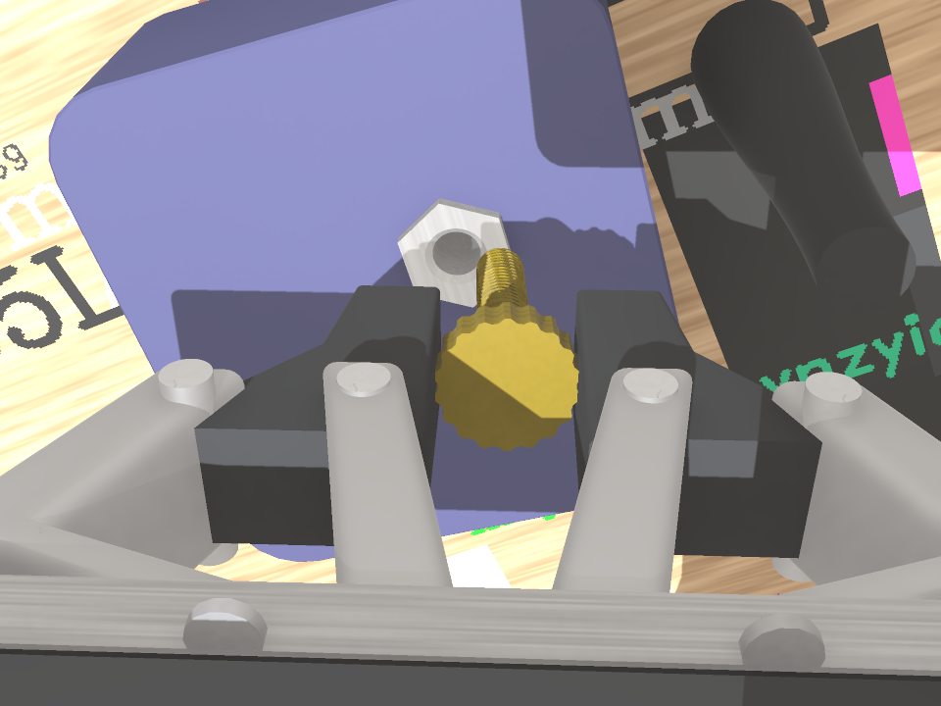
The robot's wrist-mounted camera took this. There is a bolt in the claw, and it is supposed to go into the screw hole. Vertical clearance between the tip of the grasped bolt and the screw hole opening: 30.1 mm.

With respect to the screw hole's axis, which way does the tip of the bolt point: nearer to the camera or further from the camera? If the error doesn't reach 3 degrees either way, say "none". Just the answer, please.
Further
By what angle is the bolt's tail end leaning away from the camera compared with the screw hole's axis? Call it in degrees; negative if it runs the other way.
-7
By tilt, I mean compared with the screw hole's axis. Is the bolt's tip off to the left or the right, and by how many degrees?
The left, 2°
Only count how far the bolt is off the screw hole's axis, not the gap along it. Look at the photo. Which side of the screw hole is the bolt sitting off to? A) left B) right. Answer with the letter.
B
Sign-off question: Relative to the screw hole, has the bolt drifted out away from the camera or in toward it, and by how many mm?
In toward the camera, 14.4 mm
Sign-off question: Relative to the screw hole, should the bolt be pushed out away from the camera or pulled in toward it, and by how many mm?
Out away from the camera, 14.4 mm
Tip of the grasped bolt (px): (499, 269)
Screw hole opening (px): (456, 256)
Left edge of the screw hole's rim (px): (432, 255)
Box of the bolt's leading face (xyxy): [476, 247, 523, 291]
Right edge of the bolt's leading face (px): (523, 271)
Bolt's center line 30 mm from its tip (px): (506, 377)
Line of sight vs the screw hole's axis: 28 degrees
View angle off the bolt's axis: 21 degrees
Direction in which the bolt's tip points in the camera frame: [0.00, -0.42, 0.91]
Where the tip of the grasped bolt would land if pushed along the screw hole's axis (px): (503, 171)
